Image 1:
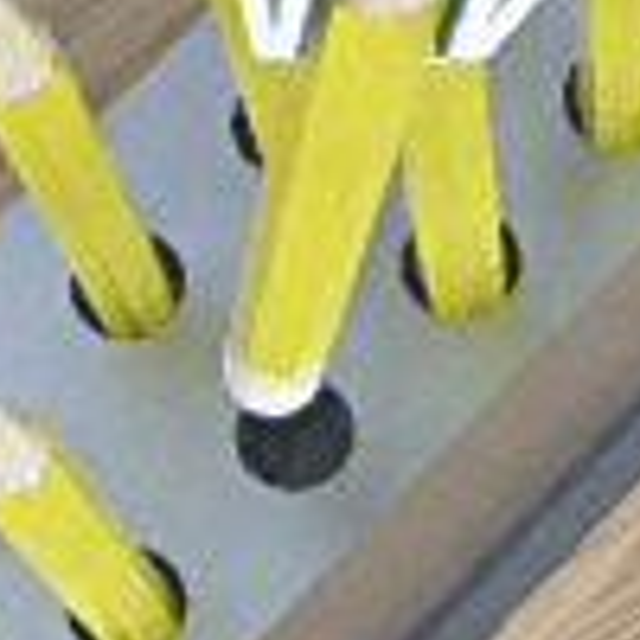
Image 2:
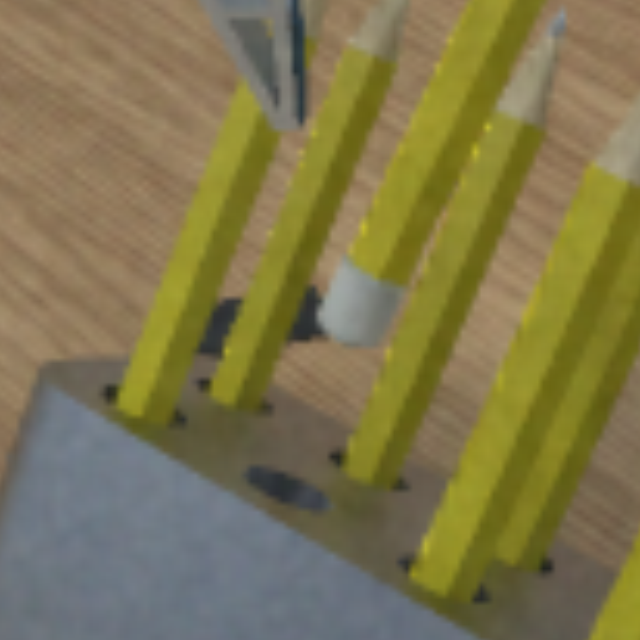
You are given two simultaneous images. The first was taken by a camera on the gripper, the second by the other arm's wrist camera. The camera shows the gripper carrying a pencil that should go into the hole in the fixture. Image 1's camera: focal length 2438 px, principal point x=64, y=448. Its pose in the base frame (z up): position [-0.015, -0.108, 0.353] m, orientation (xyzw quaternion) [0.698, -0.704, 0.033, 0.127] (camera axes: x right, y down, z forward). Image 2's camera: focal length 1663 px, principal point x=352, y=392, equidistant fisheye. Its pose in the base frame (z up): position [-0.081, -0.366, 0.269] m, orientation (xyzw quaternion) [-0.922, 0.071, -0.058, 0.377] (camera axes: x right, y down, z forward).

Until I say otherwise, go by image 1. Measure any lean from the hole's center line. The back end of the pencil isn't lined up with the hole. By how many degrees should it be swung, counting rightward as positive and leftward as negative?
-11°

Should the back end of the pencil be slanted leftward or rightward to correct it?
It should be slanted leftward.

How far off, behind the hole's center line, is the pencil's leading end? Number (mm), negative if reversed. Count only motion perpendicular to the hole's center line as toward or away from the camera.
-1

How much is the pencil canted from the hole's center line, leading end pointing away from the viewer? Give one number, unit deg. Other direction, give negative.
5

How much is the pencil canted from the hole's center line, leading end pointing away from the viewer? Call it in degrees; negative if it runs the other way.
5
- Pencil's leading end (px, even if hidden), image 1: x=270, y=371
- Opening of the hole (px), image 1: x=294, y=433
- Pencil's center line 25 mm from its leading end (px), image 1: x=291, y=296
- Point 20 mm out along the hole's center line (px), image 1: x=273, y=380
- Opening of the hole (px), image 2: x=287, y=489
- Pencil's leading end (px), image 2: x=346, y=333
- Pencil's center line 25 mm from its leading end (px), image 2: x=415, y=189
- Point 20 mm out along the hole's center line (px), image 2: x=336, y=371
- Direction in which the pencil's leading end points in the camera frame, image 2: [-0.40, 0.81, 0.43]
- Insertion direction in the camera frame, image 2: [-0.37, 0.90, 0.24]
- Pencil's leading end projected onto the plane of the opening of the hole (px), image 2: x=282, y=488
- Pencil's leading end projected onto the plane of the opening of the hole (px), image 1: x=298, y=441
